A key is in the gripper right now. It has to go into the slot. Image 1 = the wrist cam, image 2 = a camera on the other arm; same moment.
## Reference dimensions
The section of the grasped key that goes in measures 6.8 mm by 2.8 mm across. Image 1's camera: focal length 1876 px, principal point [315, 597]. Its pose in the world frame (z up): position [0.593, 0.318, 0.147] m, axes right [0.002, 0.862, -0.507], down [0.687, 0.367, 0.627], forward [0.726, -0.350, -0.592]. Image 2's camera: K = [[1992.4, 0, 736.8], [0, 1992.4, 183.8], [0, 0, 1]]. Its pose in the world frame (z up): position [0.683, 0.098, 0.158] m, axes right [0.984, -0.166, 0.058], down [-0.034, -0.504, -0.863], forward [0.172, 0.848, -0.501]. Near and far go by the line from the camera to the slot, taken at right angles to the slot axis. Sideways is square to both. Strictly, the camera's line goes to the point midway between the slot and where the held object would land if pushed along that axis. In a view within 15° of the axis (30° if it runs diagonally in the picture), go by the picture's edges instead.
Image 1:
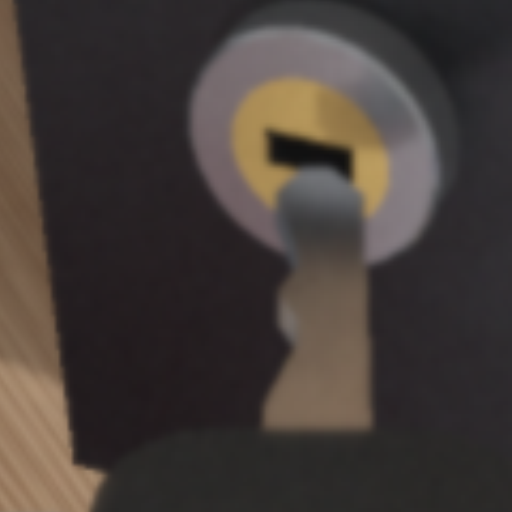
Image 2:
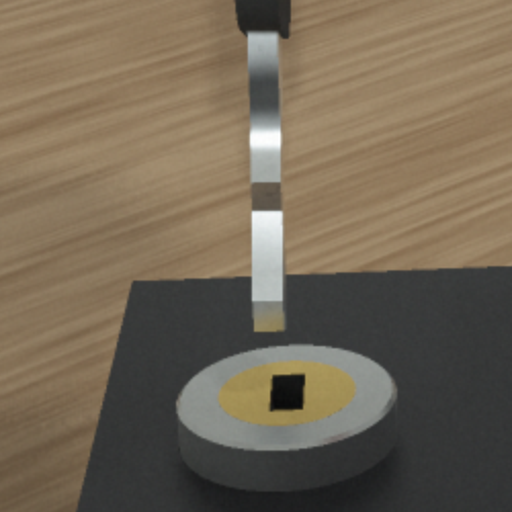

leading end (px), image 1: [315, 184]
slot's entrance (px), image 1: [309, 155]
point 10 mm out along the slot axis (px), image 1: [256, 228]
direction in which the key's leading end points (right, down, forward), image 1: [0.00, -0.74, 0.68]
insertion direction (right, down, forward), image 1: [0.39, -0.67, 0.63]
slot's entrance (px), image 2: [287, 392]
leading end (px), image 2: [269, 330]
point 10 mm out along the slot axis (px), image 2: [282, 298]
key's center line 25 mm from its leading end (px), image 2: [265, 69]
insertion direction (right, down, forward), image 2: [-0.04, 0.92, 0.38]
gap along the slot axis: 5 mm
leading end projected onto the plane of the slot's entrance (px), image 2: [272, 379]
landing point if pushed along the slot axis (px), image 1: [343, 146]

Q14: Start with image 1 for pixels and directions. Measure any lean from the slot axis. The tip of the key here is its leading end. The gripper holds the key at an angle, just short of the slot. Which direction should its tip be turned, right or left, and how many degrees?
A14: Right, 20 degrees

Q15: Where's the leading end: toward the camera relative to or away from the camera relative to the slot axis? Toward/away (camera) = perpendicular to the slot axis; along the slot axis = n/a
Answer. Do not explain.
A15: toward

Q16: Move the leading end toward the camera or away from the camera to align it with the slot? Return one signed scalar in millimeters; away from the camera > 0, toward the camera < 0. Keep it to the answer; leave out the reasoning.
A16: 3

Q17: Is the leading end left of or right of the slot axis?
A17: right

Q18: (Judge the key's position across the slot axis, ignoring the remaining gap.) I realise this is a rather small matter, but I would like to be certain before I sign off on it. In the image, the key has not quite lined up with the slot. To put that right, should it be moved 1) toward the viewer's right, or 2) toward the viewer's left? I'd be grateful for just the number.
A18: 2

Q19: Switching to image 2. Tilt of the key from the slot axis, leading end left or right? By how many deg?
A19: left, 2°

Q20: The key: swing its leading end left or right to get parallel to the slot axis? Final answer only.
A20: right

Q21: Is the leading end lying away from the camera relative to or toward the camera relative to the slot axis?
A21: away

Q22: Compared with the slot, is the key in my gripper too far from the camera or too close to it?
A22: It's too far from the camera.
